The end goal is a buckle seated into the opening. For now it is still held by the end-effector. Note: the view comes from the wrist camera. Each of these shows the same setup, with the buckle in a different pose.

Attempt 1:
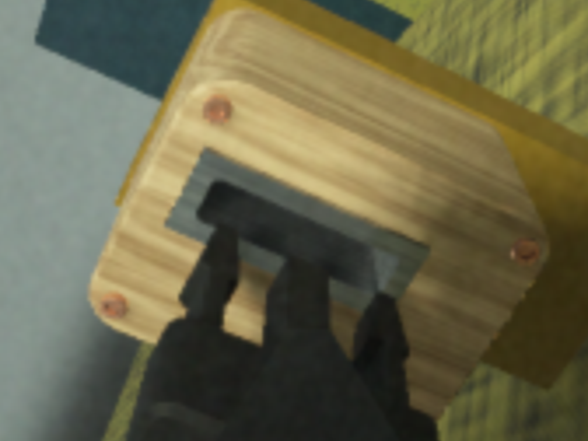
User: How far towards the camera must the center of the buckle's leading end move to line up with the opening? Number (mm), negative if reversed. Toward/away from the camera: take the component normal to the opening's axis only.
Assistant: 0.0

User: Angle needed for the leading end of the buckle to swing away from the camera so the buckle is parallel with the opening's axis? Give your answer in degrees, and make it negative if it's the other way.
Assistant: 0

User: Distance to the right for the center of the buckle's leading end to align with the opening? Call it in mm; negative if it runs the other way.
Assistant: -0.1

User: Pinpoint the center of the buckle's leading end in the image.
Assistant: (297, 280)

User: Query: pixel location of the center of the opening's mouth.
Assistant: (298, 239)

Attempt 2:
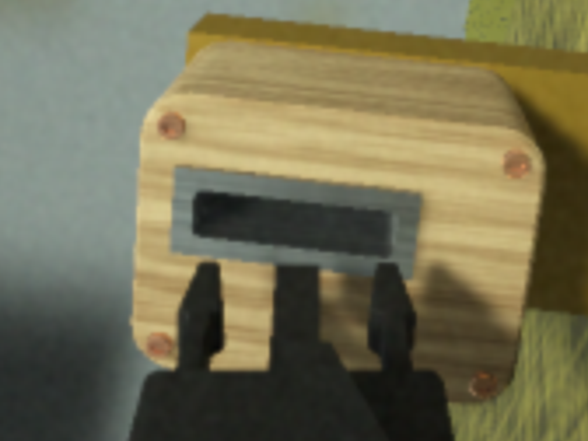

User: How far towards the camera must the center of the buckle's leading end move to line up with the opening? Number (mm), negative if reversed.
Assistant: +2.6

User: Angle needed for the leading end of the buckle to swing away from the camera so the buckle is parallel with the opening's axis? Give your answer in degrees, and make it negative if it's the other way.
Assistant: +5

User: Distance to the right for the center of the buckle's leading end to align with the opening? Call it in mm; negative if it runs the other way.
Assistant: -2.8

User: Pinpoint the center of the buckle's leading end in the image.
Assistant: (298, 283)

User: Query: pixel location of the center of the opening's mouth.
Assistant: (293, 224)

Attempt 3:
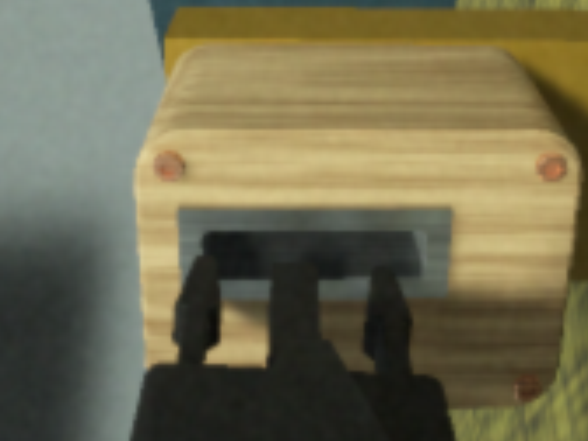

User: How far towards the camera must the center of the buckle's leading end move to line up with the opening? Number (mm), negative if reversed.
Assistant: +4.0

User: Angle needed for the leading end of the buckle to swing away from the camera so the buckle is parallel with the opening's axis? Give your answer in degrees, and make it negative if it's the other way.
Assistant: 0

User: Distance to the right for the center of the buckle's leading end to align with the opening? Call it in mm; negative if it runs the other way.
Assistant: +3.4

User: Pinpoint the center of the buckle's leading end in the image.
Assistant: (292, 283)

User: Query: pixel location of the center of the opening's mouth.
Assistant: (315, 255)

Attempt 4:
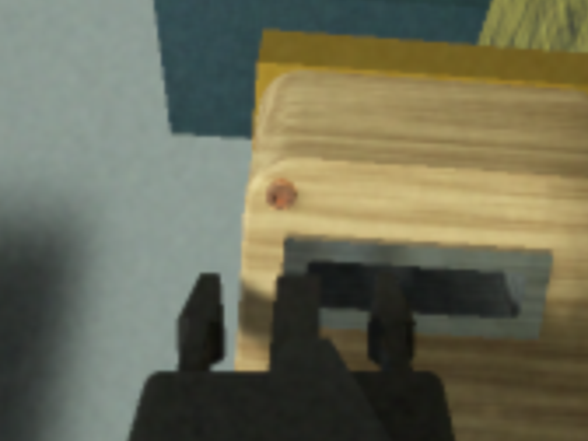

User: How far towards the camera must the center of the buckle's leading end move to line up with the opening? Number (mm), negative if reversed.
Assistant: -1.5

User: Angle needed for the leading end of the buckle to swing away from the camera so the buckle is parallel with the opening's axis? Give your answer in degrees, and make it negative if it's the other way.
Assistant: -3

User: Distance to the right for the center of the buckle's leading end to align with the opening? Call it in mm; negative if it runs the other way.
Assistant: +18.2

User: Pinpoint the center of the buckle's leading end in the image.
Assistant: (298, 296)

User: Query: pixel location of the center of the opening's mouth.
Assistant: (414, 290)

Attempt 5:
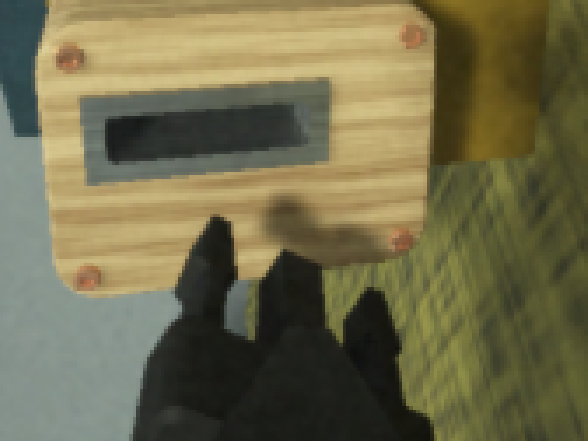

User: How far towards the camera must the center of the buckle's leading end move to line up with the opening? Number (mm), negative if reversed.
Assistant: +15.3

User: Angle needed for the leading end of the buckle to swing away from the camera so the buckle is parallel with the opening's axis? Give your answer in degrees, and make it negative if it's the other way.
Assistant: 0

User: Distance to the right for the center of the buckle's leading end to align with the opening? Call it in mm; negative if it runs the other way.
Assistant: -6.5

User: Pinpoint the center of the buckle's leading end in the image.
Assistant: (289, 273)

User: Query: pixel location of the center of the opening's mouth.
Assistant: (210, 132)

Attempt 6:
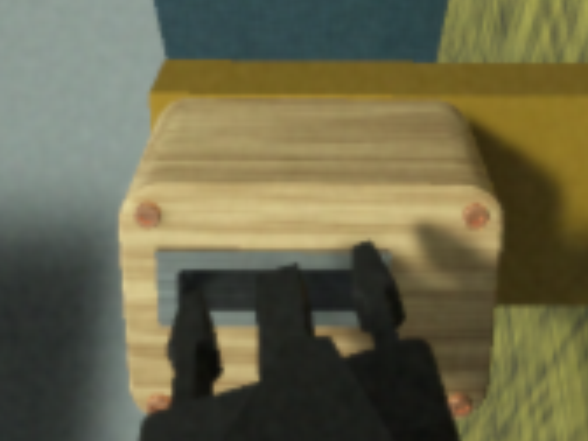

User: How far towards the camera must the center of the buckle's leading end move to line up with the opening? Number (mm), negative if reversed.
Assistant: -14.4

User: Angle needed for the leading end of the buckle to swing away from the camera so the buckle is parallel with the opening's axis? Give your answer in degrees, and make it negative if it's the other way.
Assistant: -1

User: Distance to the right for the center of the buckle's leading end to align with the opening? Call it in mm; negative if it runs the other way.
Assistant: -1.5

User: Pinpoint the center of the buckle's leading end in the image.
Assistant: (283, 287)

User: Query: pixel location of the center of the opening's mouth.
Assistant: (273, 290)

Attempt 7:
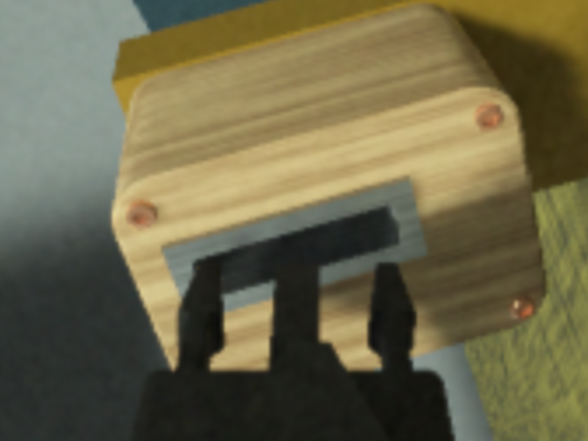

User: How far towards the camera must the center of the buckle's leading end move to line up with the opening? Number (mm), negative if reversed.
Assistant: -2.2

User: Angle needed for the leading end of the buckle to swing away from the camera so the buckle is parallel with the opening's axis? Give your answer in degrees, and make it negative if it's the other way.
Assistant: -5

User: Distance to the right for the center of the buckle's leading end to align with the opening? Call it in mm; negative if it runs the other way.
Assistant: +0.8

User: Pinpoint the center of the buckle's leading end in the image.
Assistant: (298, 283)

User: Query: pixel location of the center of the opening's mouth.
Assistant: (298, 252)

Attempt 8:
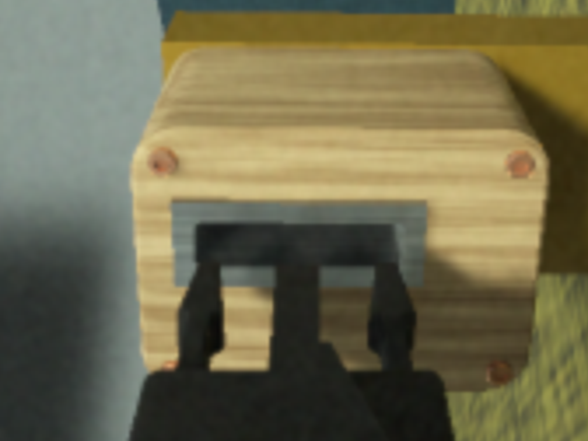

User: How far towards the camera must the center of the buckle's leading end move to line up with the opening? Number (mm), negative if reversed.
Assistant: 0.0

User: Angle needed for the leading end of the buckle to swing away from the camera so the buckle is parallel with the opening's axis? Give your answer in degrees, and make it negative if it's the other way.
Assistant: 0

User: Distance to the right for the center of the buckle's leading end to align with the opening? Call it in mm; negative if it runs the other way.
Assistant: 0.0

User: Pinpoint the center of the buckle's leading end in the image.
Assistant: (298, 283)

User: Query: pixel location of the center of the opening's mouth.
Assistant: (299, 245)
